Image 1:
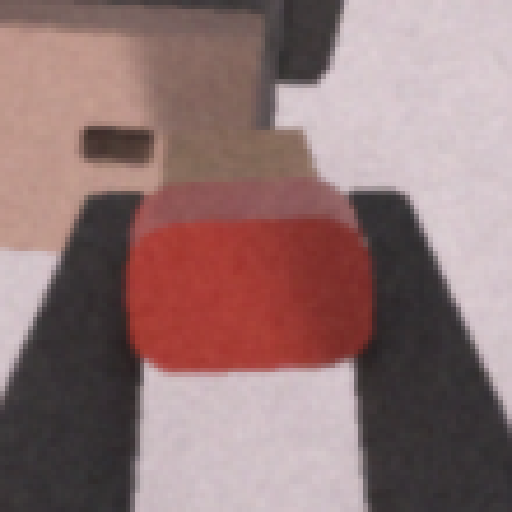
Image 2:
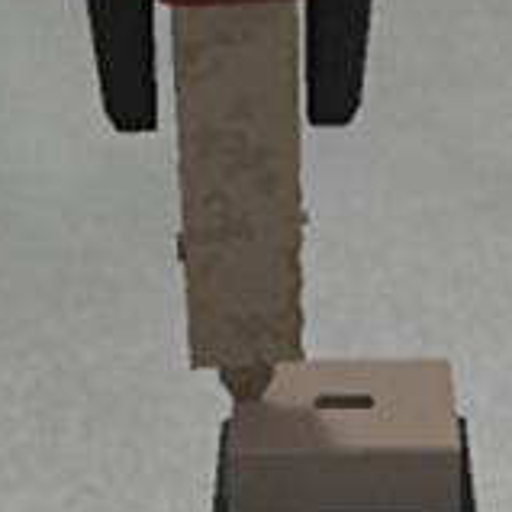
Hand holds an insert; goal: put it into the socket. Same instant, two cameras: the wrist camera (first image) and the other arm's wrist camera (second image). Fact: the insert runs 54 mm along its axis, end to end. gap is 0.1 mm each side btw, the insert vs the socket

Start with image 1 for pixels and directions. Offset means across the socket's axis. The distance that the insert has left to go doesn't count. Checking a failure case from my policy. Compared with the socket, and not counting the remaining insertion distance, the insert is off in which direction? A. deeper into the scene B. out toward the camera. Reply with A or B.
A
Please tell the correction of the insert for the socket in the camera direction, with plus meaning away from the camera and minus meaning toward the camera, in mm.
-0.7 mm
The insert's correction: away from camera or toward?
Toward the camera.
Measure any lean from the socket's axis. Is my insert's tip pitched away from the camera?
Yes.
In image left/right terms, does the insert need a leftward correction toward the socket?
Yes
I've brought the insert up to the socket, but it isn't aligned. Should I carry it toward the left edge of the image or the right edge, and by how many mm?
The left edge, 8.0 mm
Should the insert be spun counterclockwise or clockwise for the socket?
Clockwise
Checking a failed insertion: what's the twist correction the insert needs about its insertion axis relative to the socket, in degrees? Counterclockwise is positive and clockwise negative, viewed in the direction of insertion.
-6.6°
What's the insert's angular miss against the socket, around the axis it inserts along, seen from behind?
6.6 degrees counterclockwise
